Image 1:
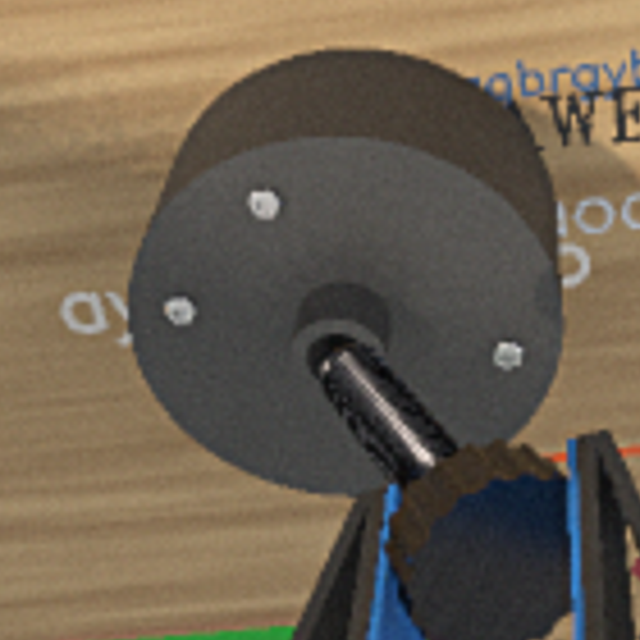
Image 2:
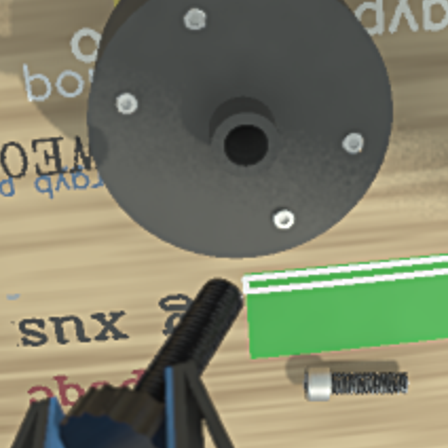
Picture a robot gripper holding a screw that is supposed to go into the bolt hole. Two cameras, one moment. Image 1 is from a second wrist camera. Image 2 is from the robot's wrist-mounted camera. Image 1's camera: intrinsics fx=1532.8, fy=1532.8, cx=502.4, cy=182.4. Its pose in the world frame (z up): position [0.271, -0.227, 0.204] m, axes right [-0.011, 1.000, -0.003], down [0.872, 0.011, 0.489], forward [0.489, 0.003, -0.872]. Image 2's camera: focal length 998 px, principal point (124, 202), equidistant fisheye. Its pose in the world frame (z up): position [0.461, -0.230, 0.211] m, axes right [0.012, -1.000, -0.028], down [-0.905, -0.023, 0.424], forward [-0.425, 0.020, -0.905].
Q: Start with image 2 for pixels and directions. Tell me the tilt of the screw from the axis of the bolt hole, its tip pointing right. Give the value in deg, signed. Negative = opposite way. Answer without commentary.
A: 26
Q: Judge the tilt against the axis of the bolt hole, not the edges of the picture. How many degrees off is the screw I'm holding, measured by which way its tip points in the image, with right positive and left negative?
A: 26°
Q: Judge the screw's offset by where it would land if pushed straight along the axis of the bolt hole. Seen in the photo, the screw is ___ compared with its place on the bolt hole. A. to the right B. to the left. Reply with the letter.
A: B
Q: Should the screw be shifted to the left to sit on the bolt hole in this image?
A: No
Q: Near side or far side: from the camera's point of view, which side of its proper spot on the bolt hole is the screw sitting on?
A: Far side
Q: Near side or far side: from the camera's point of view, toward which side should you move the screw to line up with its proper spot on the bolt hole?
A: Near side
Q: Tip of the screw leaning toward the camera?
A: Yes
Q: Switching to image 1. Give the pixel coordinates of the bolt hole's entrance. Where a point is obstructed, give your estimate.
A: (337, 360)
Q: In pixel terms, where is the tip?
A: (352, 373)
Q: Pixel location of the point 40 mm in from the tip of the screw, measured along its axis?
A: (498, 558)
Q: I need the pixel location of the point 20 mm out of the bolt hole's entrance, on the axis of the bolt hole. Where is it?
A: (321, 456)
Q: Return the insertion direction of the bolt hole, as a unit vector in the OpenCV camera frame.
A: [0.00, -0.49, 0.87]
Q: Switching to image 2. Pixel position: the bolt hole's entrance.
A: (246, 145)
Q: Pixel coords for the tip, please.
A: (223, 295)
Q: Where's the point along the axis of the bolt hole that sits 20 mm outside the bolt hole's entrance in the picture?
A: (255, 189)
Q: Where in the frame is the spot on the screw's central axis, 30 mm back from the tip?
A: (148, 410)
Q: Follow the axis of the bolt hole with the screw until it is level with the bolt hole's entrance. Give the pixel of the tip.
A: (215, 227)
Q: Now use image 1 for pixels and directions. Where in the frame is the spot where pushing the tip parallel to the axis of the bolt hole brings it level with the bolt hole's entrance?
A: (370, 250)
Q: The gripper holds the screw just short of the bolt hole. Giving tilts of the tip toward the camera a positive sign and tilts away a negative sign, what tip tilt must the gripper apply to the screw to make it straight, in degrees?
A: +14°
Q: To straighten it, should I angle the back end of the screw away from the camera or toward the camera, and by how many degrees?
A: Away from the camera, 14 degrees
